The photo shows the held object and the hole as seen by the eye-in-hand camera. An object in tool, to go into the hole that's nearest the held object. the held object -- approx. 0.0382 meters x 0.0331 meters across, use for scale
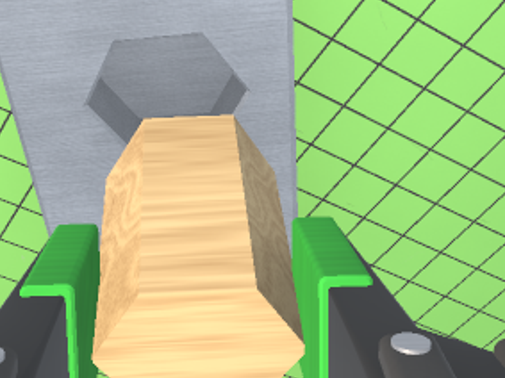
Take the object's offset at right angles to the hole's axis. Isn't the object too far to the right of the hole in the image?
Yes
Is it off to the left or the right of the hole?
right
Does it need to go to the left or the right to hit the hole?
left
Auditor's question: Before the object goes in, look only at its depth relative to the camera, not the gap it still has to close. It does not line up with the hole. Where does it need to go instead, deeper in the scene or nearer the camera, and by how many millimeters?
Nearer the camera, 6.1 mm
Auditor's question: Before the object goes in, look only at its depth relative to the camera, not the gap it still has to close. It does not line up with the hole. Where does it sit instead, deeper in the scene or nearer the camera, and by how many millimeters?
Deeper in the scene, 6.1 mm
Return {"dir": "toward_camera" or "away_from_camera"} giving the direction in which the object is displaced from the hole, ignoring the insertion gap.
{"dir": "away_from_camera"}
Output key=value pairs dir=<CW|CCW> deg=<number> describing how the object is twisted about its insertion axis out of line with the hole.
dir=CW deg=4
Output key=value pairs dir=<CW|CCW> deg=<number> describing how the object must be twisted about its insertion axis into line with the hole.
dir=CCW deg=4
